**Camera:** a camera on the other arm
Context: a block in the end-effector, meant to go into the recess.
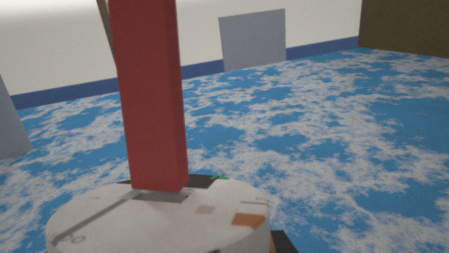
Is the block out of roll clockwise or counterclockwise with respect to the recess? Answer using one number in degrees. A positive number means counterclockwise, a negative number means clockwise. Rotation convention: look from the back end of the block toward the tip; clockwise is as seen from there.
-1
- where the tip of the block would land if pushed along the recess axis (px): [161, 191]
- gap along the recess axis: 2.1 mm
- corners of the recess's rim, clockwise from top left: [125, 196], [141, 187], [189, 190], [177, 200]
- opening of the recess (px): [158, 193]
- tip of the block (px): [161, 185]
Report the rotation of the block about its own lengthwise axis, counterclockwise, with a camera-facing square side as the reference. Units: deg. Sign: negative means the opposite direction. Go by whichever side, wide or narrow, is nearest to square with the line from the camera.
-30
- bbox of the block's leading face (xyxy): [133, 179, 187, 192]
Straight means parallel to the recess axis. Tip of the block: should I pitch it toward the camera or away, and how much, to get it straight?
Toward, 8°
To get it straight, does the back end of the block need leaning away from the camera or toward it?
Away from the camera
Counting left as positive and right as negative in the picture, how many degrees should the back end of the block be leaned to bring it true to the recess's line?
-4°
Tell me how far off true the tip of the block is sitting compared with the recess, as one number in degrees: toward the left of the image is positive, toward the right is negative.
-4°
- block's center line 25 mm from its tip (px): [154, 115]
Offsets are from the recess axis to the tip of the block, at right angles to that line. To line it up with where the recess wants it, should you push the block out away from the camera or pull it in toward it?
Pull in
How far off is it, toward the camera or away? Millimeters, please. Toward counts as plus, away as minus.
-2.2 mm
